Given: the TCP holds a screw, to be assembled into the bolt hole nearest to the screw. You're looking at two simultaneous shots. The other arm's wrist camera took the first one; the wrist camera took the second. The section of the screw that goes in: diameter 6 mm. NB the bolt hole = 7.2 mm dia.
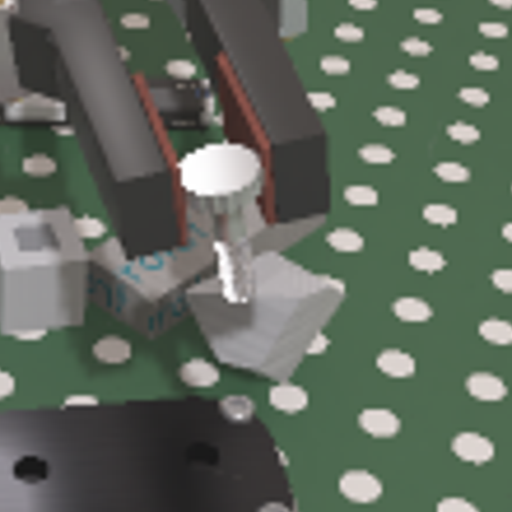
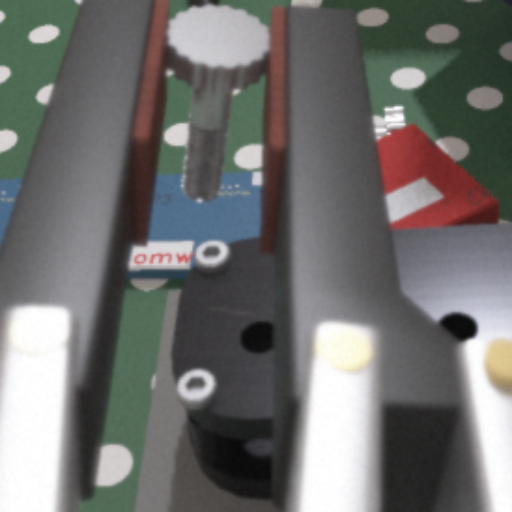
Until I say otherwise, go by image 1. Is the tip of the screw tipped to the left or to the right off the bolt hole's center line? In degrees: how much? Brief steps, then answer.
Tip at (239, 293)
20 mm back along its center line: (225, 208)
If it were straight, that would be at (252, 204)
The difference has a component of 26.2 px to the left
At about 5.77 px/mm, that's 26.2 / 5.77 = 4.5 mm
Its upper end leans asin(4.5 / 20) = 13° that way, so its tip points to the right
So: Right, 13 degrees

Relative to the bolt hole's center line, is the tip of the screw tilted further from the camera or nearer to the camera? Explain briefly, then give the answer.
If it were straight, the screw would be seen about 51° from end-on
It's seen about 48° from end-on
Its upper end leans 51 - 48 = 3° nearer to the camera, so its tip points further from the camera
So: Further

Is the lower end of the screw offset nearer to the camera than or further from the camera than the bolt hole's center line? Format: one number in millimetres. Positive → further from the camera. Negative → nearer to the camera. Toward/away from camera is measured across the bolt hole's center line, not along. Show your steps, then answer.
Image 1: tip at (239, 293), bolt hole at (201, 455)
Image 2: tip at (201, 189), bolt hole at (260, 337)
Let g be the gap along the axis, d the offset away from image 1's camera, and s the offset to the right in image 1
s ≈ 2.8 mm
In image 1 it looks 30.1 mm out along the axis: 0.7 g + 0.71 d = 30.1
In image 2 it looks 23.0 mm out along the axis: 0.65 g - 0.66 d + 0.38 s = 23.0
Solving: g = 38.4 mm, d = 4.6 mm
So: 4.6
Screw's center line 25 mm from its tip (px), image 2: (216, 58)
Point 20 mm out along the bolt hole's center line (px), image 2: (245, 255)
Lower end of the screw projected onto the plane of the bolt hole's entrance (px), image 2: (235, 353)
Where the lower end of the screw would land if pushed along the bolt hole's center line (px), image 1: (218, 441)

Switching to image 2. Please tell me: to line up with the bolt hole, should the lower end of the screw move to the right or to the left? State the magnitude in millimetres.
Right, 4.7 mm

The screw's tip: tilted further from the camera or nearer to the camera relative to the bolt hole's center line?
Further

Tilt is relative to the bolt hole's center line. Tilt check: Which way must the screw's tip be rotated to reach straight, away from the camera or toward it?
The tip must be rotated 3° toward the camera.
